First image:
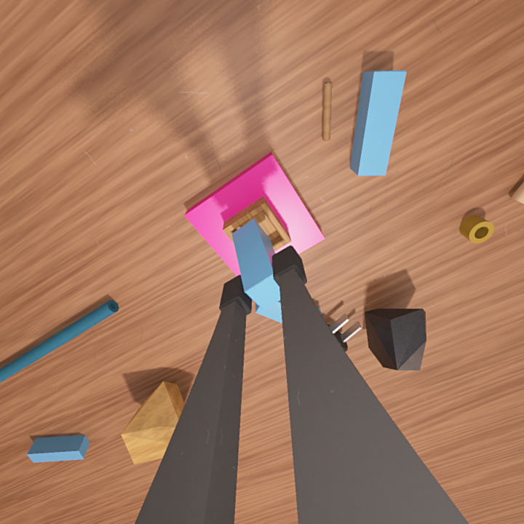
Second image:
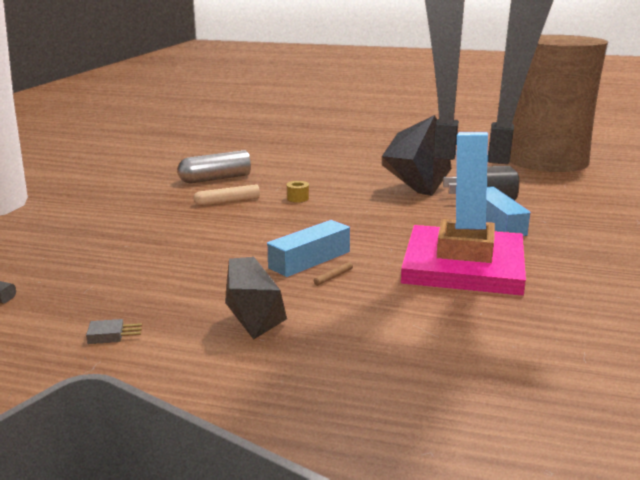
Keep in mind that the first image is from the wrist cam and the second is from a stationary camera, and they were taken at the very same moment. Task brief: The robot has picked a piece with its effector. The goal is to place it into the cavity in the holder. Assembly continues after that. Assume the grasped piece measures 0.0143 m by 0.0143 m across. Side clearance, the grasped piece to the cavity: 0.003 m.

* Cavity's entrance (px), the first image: (257, 235)
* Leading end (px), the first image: (250, 235)
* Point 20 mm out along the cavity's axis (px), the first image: (259, 254)
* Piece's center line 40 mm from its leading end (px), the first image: (266, 284)
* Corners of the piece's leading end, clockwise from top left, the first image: (231, 233), (254, 218), (268, 236), (247, 251)
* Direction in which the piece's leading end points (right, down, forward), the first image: [-0.19, -0.59, 0.78]
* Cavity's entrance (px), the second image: (466, 230)
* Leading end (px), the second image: (471, 226)
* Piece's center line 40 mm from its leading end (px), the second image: (472, 145)
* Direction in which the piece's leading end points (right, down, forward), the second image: [0.03, 0.98, 0.22]
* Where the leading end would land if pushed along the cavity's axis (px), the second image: (470, 233)
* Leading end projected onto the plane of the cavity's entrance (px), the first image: (250, 232)

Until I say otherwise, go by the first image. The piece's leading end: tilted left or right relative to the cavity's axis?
Left

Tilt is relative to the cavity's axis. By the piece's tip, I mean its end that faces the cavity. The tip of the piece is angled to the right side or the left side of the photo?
It is angled to the left side.

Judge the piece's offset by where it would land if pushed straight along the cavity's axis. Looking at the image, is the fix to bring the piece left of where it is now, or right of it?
The fix is to bring it right.

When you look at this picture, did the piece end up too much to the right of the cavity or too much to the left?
left

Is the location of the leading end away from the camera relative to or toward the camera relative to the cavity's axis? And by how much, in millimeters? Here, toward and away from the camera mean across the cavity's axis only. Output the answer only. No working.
Toward, 2.6 mm

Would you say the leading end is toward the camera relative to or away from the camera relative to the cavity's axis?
Toward

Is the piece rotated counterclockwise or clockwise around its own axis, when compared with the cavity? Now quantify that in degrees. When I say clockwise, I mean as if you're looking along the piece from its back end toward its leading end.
0 degrees

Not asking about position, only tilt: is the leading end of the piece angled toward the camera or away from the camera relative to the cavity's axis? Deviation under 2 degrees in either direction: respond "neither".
Toward

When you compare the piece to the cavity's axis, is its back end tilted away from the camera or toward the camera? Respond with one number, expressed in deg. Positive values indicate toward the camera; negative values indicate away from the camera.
-6

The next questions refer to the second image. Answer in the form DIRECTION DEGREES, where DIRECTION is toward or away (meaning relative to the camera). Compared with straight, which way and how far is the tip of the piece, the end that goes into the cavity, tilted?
toward 10

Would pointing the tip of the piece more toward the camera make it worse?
Yes
